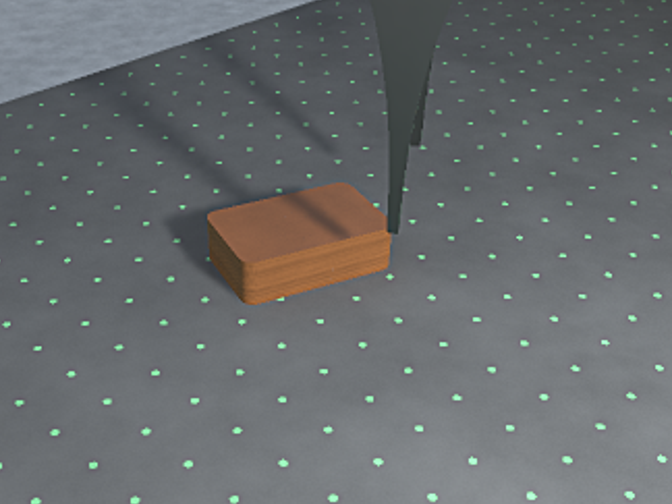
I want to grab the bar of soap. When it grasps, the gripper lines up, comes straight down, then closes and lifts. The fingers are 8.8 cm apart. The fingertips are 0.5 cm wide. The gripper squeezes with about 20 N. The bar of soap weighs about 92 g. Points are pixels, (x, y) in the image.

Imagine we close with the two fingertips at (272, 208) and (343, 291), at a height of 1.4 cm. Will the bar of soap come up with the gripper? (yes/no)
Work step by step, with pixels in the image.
Way in: clear.
The fingers overlap it by 1.1 cm from their tips.
Width at the pads: 5.4 cm
Once gripped, the pads press on it head-on.
Weight: about 92 g
Center of mass: (298, 240), 0.1 cm horizontally from the middle of where it's gripped
The pads can hold that.
Answer: yes
